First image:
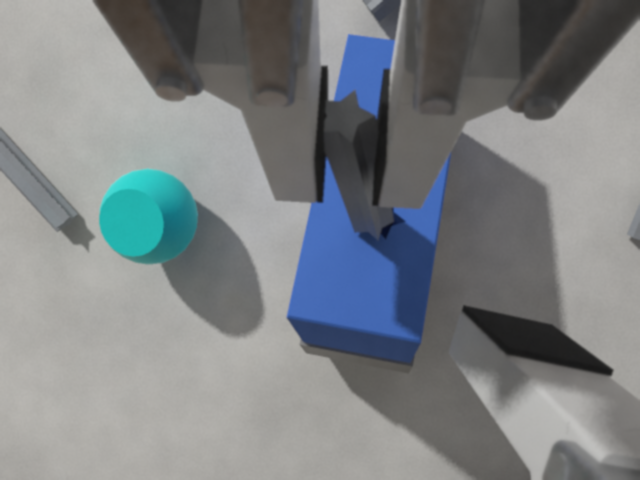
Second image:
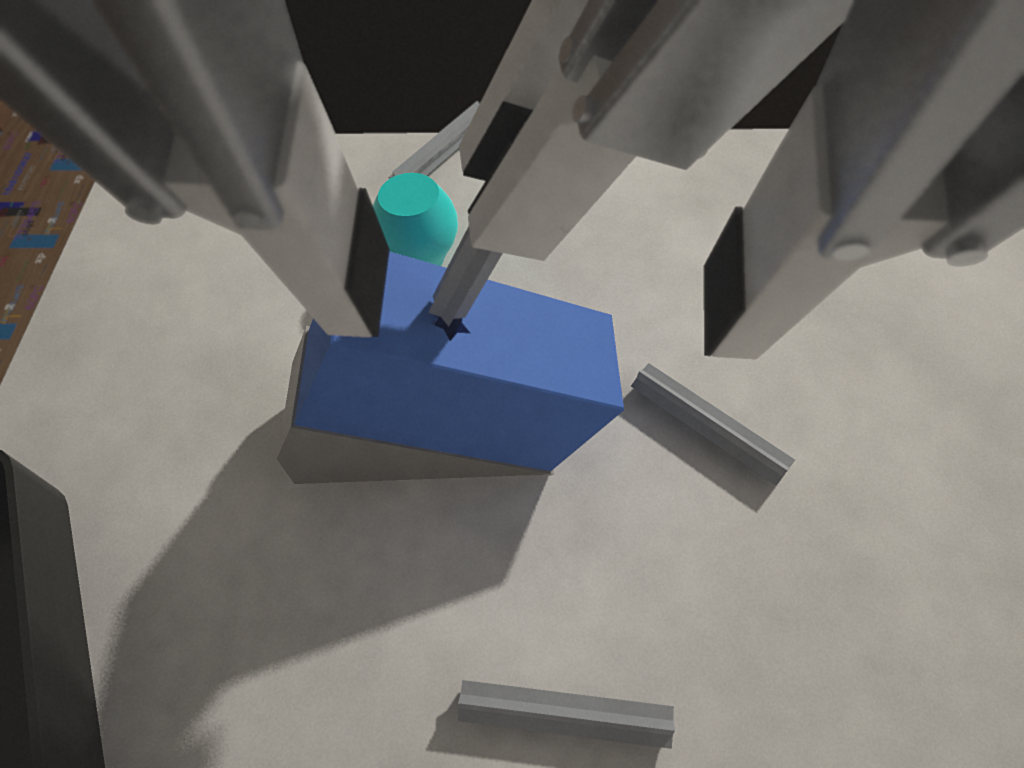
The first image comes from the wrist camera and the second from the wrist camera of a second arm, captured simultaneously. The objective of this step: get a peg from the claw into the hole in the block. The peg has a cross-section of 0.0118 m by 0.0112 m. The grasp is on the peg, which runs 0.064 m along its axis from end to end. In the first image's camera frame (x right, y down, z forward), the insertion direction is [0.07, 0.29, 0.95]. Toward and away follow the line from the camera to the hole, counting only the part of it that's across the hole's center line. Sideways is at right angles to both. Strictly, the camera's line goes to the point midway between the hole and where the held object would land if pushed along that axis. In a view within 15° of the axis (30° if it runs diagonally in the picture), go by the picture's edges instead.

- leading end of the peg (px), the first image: [372, 221]
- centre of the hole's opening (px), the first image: [382, 217]
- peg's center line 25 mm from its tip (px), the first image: [363, 189]
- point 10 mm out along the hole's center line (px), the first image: [383, 205]
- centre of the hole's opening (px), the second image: [450, 322]
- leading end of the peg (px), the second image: [445, 310]
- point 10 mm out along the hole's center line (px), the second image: [463, 303]
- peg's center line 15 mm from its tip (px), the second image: [464, 276]
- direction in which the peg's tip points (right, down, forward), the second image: [-0.42, 0.56, 0.71]
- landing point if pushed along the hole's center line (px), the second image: [443, 314]
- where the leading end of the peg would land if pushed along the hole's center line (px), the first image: [372, 223]
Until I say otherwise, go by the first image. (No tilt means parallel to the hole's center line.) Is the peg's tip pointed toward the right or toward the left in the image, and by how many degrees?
Toward the right, 5°
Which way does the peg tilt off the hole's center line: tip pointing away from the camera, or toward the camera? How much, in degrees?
0°
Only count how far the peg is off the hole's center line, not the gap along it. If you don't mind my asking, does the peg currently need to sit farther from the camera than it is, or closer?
farther
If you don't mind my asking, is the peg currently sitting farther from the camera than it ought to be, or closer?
closer
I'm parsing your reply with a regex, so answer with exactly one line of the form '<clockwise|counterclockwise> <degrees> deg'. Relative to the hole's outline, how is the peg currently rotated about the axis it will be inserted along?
counterclockwise 8 deg
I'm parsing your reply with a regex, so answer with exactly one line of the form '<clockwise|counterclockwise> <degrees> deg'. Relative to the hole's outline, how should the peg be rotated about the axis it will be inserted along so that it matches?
clockwise 8 deg
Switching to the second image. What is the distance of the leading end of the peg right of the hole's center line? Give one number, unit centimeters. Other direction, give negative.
-0.3
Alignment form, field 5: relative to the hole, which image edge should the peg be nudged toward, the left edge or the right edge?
Right edge
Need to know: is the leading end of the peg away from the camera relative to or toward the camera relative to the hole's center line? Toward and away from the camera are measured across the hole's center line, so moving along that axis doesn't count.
away
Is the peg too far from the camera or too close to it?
Too far from the camera, by 1 mm.
